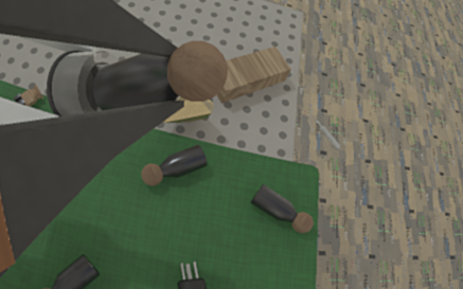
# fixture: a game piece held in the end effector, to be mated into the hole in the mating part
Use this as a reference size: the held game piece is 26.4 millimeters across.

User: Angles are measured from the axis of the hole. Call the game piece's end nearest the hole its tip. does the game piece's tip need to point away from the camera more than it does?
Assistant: no

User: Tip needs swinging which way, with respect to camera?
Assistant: Toward the camera.

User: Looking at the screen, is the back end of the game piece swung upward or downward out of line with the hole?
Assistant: upward

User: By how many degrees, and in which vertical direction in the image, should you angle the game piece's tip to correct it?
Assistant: 7° up

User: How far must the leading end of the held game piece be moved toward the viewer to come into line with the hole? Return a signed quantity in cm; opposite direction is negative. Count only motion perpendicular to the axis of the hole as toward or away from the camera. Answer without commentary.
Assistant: -0.2

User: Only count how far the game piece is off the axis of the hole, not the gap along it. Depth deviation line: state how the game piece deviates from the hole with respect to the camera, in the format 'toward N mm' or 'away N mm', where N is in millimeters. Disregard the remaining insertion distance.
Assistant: toward 2 mm

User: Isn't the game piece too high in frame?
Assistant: No

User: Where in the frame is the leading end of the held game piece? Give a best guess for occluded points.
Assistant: (114, 90)

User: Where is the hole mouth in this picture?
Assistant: (103, 88)

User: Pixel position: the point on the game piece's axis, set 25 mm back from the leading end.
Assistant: (142, 83)

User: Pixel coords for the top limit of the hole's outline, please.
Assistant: (104, 62)

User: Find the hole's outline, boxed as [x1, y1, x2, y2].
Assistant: [85, 62, 120, 114]

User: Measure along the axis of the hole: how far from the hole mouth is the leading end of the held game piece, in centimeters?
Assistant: 1.0 cm

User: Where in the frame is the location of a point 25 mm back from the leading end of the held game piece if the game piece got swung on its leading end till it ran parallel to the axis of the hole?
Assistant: (152, 90)

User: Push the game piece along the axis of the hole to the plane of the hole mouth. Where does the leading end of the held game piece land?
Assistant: (101, 90)
